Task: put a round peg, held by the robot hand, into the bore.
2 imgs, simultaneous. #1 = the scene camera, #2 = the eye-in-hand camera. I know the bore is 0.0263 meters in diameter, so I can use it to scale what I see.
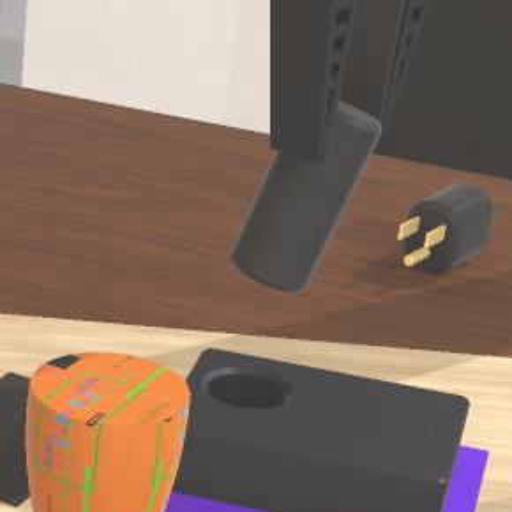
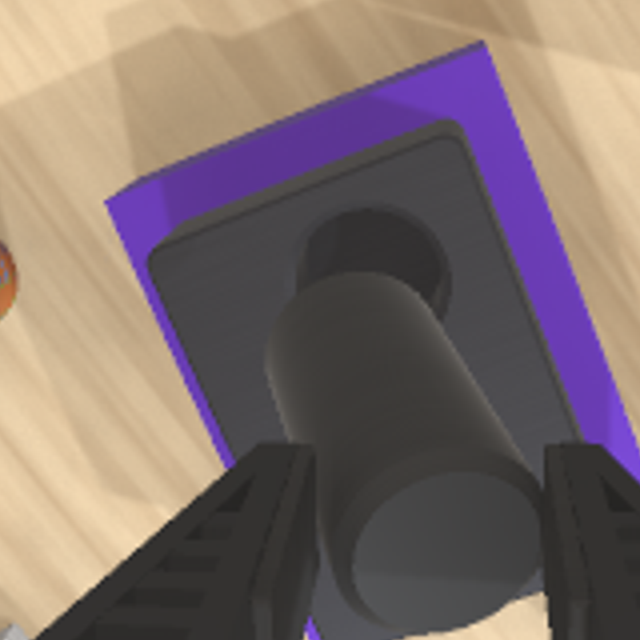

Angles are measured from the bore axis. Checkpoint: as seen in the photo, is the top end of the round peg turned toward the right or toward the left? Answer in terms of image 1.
right
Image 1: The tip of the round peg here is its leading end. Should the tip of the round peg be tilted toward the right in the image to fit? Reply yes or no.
yes
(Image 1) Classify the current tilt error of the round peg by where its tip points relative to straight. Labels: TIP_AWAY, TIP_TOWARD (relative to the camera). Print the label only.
TIP_TOWARD
